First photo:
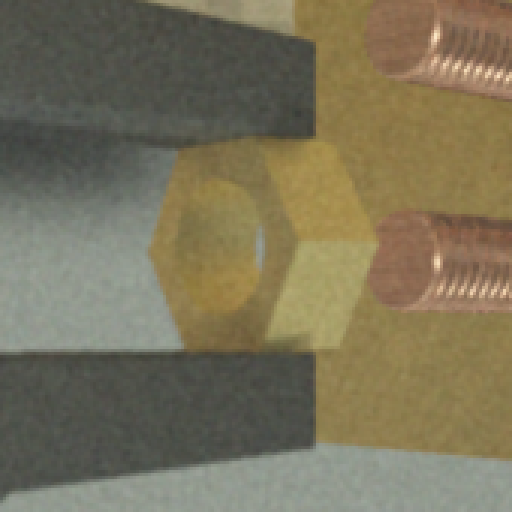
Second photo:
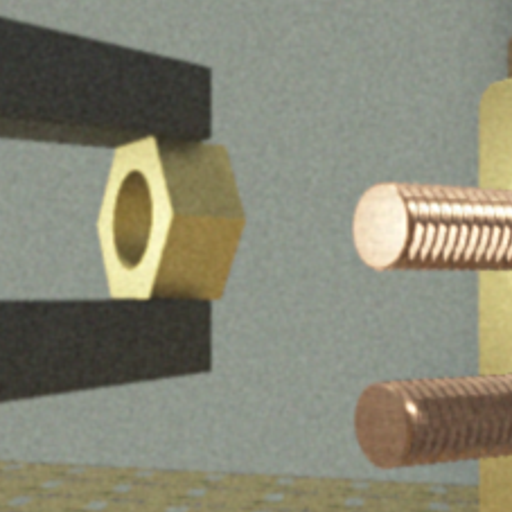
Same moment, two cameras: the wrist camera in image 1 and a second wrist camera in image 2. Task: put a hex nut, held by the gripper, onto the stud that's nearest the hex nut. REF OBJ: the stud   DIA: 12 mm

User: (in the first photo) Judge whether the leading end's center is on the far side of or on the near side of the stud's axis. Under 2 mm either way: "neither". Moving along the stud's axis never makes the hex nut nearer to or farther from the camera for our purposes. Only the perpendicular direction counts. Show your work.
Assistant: The first photo: leading end at (299, 248), stud at (399, 260)
The second photo: leading end at (203, 225), stud at (379, 226)
Let g be the gap along the axis, d the offset away from the first photo's camera, and s the offset downward in the first photo
s ≈ -0.7 mm
In the first photo it looks 9.8 mm out along the axis: 0.68 g + 0.73 d = 9.8
In the second photo it looks 22.2 mm out along the axis: 0.78 g - 0.63 d - 0.01 s = 22.2
Solving: g = 22.4 mm, d = -7.5 mm
=> Near side
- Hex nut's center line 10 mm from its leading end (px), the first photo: (219, 247)
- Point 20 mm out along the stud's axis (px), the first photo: (267, 253)
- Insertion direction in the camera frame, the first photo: [0.75, 0.00, 0.66]
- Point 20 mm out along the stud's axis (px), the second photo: (250, 221)
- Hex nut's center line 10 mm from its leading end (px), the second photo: (133, 219)
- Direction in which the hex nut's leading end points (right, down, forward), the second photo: [0.89, 0.04, 0.45]
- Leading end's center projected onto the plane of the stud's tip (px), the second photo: (344, 229)
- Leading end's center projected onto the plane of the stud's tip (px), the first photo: (450, 257)
